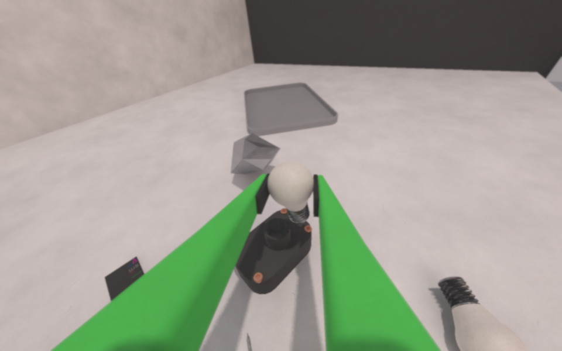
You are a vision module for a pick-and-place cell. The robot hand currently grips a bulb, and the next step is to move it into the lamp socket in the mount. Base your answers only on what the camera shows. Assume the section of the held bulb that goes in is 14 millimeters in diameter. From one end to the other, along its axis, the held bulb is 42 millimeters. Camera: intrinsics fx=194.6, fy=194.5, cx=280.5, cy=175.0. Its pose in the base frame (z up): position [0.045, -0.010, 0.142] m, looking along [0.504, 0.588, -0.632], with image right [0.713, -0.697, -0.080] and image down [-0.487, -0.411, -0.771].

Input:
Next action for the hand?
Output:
Swing the bulb's rear end 9° to the right and 4° further from the camera, pivoting on its lower end. Shift the bulb 16 mm to the left and 2 mm nearer to the camera. Then push it straight in.
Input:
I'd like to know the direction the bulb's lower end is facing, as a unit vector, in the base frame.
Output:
[0.16, -0.05, -0.99]
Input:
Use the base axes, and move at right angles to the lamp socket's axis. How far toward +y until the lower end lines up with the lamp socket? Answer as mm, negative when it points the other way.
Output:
9
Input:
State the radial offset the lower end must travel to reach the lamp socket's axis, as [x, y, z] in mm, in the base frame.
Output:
[-13.0, 9.1, 0.0]
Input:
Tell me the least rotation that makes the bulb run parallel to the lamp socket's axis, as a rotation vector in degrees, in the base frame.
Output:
[3, 9, 0]
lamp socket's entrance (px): (276, 227)
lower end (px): (299, 214)
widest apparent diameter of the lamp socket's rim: 22 px
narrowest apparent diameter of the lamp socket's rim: 18 px
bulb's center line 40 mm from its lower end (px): (286, 170)
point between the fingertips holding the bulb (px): (292, 181)
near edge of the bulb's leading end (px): (300, 223)
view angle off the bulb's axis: 35°
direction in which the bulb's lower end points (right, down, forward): [0.22, 0.70, 0.67]
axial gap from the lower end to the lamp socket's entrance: 9 mm
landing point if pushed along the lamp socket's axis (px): (299, 223)
